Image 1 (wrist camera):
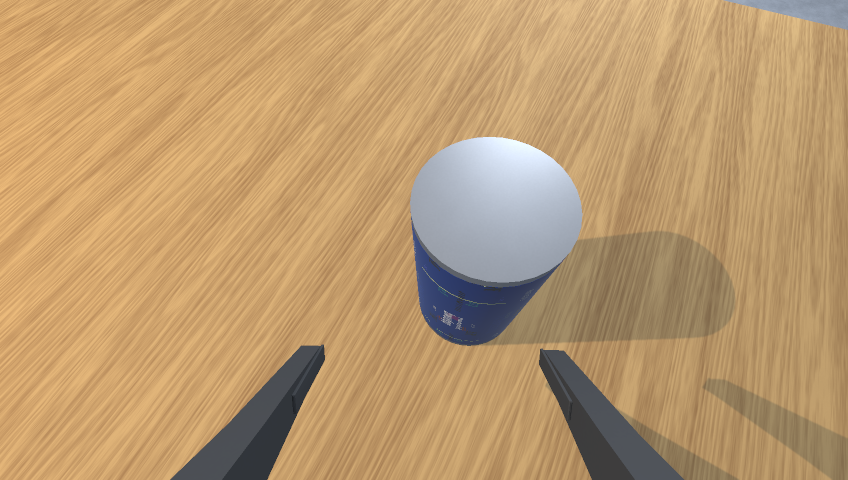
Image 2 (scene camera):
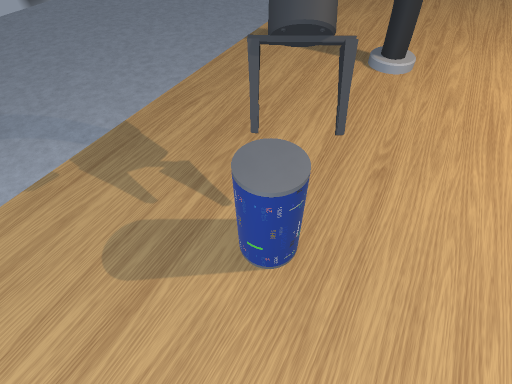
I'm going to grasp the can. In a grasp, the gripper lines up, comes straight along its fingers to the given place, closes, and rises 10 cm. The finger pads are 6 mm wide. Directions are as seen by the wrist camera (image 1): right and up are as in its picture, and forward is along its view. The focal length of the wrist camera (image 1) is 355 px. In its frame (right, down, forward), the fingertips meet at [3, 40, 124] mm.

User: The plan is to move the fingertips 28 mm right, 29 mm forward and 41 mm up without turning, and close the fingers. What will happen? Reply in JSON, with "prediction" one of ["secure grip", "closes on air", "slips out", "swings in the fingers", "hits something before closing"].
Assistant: {"prediction": "secure grip"}

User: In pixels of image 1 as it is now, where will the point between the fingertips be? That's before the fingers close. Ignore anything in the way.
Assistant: [494, 237]

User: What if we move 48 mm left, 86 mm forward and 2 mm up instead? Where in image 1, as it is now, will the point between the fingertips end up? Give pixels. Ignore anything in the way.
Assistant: [346, 304]

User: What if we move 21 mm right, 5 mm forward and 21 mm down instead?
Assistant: [488, 407]
